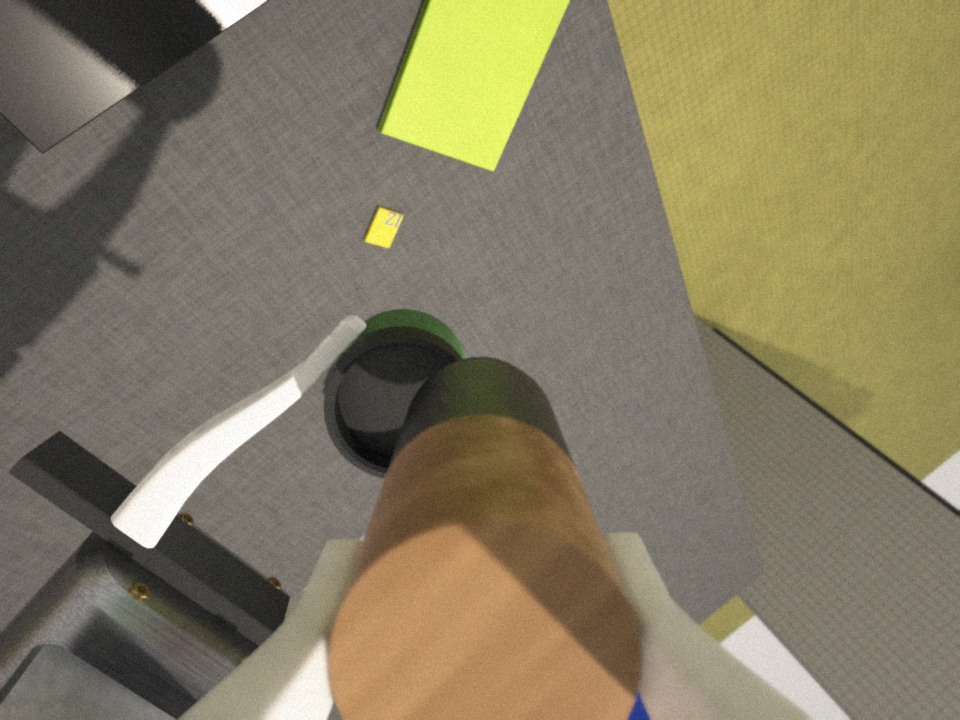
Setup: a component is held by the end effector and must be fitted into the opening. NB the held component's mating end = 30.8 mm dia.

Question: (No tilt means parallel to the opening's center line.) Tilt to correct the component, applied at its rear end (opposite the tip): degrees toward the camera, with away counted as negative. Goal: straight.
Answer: -4°
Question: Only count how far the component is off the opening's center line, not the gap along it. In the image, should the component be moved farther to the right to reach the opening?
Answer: No
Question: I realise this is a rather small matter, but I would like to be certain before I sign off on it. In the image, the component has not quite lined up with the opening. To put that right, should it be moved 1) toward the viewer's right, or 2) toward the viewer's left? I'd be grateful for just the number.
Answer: 2
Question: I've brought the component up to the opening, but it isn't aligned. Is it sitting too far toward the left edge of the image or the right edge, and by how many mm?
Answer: The right edge, 18.8 mm
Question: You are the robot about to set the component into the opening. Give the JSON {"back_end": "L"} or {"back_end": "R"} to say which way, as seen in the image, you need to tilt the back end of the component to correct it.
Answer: {"back_end": "R"}
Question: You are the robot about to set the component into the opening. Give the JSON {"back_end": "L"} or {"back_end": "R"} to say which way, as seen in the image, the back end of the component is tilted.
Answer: {"back_end": "L"}
